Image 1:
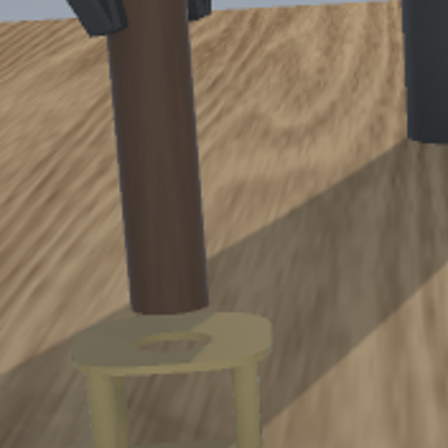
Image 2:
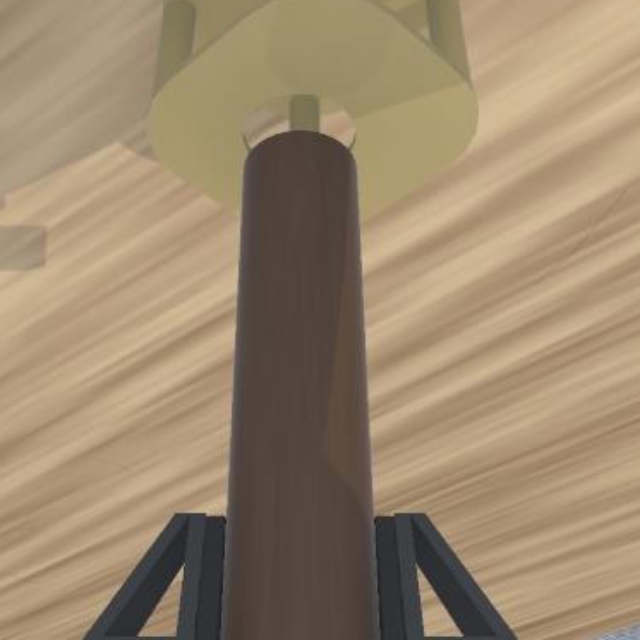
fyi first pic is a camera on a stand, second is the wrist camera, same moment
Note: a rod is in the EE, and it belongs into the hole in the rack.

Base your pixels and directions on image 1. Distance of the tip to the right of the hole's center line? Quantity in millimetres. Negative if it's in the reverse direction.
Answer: +0.1
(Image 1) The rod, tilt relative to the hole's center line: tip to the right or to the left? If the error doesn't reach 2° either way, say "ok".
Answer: ok
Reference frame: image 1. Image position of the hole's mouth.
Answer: [172, 341]
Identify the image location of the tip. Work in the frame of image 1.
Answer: [170, 305]
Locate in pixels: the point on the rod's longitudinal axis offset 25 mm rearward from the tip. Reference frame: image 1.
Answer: [159, 170]
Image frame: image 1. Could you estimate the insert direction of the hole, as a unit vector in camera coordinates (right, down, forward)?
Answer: [0.06, 0.92, 0.39]
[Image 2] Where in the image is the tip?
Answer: [300, 171]
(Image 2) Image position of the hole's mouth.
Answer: [299, 136]
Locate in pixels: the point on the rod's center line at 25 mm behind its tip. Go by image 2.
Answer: [300, 323]
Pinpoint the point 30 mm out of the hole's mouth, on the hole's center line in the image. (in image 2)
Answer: [299, 311]
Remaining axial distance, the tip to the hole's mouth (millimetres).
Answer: 6.8 mm
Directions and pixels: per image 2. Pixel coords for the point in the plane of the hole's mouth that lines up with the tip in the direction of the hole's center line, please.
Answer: [300, 136]
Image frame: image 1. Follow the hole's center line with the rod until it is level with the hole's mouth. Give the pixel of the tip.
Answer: [173, 341]
